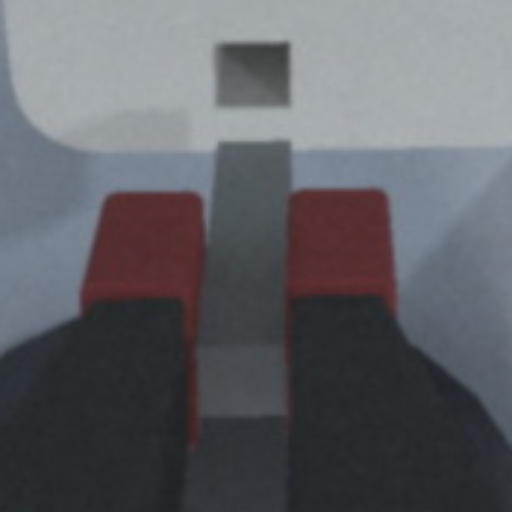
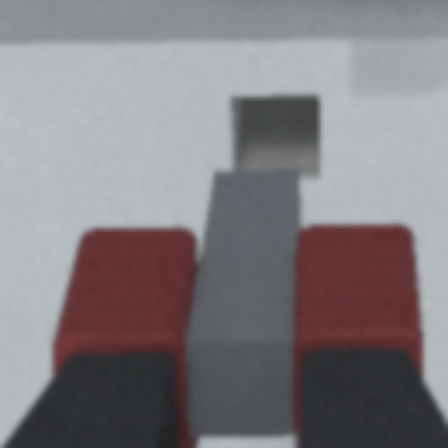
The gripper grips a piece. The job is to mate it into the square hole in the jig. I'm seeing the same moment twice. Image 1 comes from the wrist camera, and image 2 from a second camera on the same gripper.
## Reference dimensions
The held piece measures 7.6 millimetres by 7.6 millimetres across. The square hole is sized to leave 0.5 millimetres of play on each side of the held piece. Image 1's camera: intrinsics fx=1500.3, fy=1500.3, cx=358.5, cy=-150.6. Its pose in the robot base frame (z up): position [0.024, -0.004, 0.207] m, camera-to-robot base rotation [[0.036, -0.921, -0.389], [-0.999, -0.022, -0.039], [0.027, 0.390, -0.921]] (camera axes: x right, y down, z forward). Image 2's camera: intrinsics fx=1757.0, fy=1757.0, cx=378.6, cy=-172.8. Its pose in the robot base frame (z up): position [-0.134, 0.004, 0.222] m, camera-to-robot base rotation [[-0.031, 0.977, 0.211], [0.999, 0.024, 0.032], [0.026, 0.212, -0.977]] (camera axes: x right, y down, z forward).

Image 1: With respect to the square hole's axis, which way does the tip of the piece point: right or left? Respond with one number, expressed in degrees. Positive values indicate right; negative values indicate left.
0
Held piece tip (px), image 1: (255, 171)
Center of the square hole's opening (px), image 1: (251, 76)
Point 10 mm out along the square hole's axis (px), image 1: (248, 124)
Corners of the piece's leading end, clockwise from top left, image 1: (217, 141), (291, 140), (292, 201), (220, 202)
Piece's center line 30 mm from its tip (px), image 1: (242, 377)
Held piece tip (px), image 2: (258, 210)
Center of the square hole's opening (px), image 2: (276, 137)
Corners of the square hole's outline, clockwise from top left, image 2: (231, 96), (319, 95), (320, 178), (233, 179)
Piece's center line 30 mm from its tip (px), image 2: (241, 386)
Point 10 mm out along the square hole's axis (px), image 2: (272, 178)
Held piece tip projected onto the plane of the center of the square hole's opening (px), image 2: (265, 132)
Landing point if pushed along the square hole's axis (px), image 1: (261, 79)
